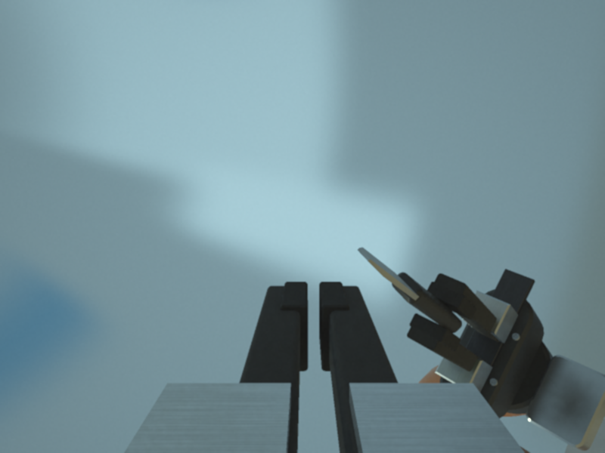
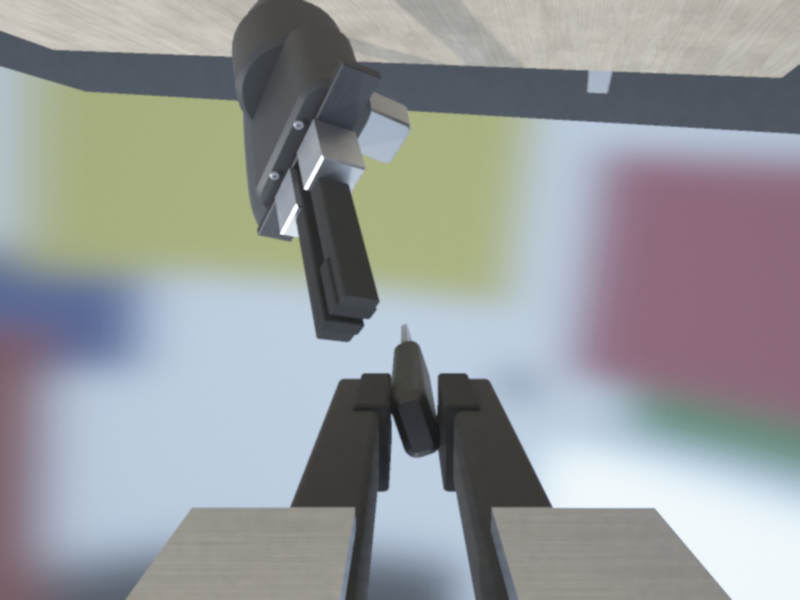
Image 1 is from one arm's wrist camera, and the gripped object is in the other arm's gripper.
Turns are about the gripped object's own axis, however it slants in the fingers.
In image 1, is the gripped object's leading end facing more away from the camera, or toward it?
Toward
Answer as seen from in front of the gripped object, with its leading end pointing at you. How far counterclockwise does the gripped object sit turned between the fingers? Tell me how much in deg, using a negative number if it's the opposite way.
-18
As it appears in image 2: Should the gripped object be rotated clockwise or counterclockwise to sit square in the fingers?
Clockwise
